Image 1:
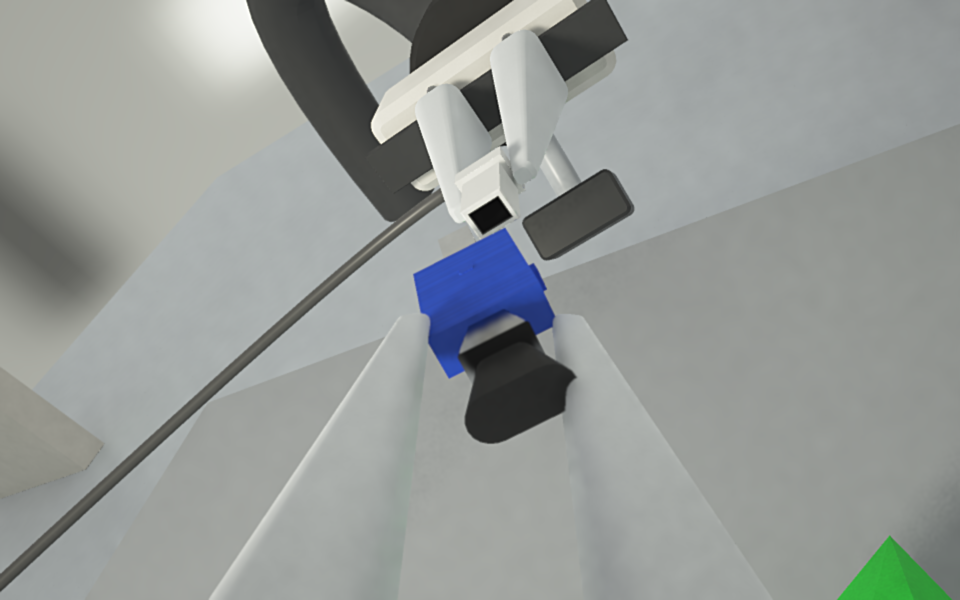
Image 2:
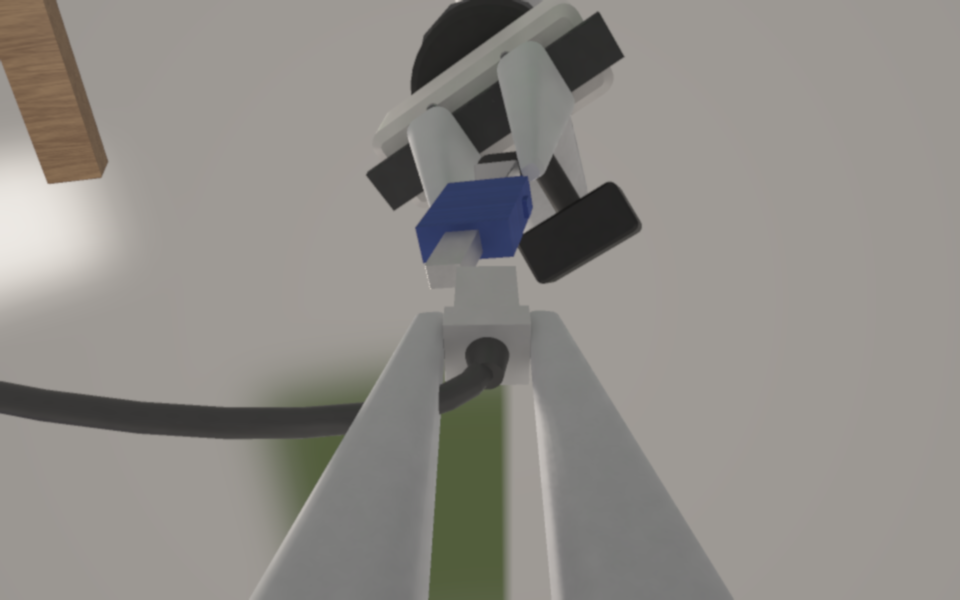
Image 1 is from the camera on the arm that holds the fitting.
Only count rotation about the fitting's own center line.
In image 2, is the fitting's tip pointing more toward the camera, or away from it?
Toward
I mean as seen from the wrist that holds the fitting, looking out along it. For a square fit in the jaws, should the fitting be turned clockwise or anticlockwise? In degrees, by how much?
Clockwise, 25°
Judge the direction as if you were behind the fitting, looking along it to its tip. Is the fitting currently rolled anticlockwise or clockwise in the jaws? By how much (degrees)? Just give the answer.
Anticlockwise, 25°
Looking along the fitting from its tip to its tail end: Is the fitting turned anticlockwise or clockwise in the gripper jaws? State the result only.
Clockwise
